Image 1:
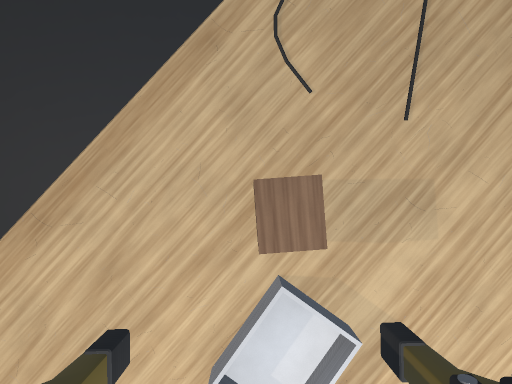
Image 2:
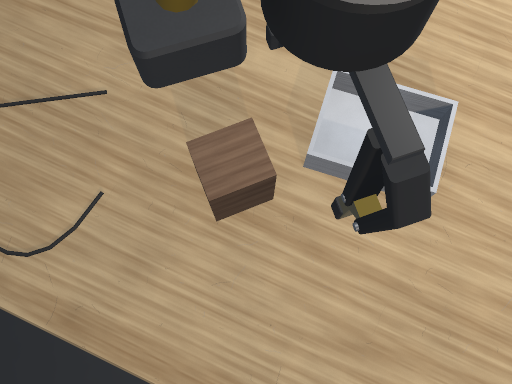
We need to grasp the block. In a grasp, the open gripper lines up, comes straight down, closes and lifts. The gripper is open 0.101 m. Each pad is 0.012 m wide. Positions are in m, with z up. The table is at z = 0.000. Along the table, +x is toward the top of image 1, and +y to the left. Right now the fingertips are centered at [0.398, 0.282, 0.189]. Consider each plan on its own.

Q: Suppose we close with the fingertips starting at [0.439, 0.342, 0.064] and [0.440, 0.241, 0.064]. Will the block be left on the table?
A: Yes

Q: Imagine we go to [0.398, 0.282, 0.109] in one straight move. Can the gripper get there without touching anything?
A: Yes

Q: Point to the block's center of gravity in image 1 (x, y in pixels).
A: [284, 211]

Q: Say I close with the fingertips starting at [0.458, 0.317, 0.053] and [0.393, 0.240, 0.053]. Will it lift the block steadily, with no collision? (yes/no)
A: no

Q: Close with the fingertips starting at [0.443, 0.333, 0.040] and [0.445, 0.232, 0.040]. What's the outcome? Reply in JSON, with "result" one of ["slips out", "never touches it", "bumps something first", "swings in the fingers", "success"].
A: {"result": "bumps something first"}

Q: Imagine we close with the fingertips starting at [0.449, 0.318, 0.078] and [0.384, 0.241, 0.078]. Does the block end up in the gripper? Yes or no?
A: No

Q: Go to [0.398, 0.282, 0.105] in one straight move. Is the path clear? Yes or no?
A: Yes

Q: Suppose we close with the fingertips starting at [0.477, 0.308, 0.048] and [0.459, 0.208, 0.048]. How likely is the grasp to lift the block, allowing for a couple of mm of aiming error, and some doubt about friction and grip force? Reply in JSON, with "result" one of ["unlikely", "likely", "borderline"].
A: {"result": "likely"}

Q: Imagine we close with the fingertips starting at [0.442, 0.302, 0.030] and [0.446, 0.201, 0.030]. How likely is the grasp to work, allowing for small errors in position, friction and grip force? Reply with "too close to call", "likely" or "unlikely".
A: likely

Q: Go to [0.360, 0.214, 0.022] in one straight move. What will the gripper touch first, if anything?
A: The tray

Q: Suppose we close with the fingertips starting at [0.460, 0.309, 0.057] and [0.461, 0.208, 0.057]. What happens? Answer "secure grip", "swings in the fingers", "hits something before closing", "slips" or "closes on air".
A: secure grip

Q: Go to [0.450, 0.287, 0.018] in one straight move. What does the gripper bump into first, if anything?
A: The block

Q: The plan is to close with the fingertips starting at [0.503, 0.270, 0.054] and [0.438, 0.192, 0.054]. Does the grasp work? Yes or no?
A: No

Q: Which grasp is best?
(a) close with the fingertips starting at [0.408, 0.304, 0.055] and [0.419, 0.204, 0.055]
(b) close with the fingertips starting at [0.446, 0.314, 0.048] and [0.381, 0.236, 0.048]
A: (a)
